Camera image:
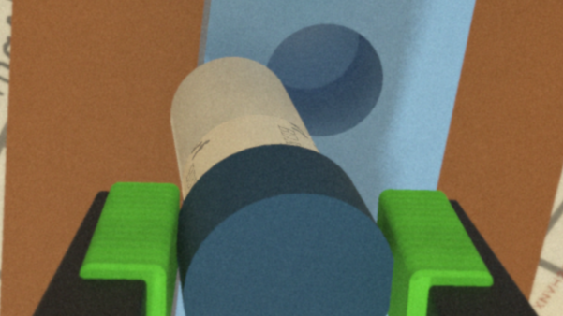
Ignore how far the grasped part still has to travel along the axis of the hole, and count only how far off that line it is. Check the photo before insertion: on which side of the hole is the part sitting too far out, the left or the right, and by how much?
The left, 18 mm

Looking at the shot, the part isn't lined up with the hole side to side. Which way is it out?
Left

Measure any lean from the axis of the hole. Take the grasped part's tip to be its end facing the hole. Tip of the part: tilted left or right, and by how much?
Left by 4.8°
